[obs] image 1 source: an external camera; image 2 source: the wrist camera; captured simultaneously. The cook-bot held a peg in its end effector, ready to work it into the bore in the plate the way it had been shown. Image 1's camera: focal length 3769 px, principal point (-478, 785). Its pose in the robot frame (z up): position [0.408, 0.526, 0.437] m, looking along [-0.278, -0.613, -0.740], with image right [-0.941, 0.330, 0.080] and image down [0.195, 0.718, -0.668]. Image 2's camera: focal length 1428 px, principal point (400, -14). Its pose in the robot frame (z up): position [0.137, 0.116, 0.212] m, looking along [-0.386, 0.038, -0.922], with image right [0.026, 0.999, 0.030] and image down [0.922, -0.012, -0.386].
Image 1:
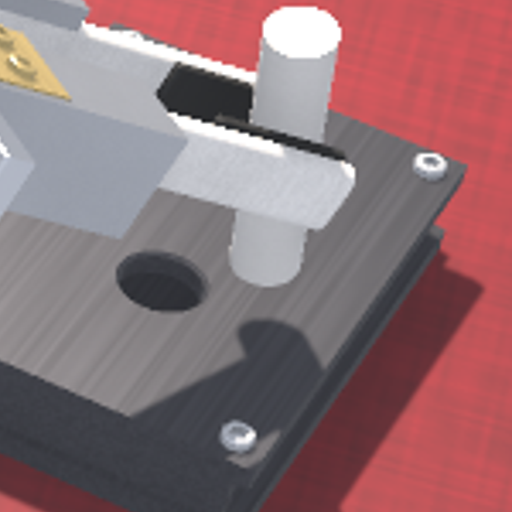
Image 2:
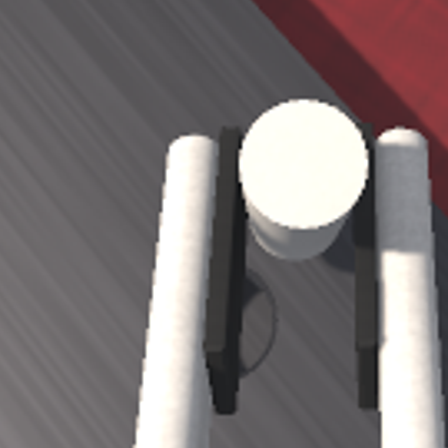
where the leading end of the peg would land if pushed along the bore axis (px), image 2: (299, 233)
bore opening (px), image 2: (215, 321)
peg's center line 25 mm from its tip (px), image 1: (282, 154)
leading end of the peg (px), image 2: (295, 213)
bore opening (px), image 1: (162, 281)
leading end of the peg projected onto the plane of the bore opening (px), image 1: (250, 311)
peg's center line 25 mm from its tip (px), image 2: (299, 193)

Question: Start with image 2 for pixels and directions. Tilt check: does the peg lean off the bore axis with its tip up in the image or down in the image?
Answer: up

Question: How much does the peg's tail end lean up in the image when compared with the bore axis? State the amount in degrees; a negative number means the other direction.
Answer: -8.6
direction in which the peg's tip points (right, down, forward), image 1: [0.05, 0.59, 0.80]
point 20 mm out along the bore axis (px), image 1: (186, 191)

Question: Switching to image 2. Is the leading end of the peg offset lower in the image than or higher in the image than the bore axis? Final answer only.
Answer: higher
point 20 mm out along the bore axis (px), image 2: (200, 293)

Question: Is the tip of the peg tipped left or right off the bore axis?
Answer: left
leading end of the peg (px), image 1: (265, 260)

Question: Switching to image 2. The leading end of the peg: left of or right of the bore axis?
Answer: right

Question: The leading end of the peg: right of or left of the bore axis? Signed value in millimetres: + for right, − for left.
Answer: 10.7
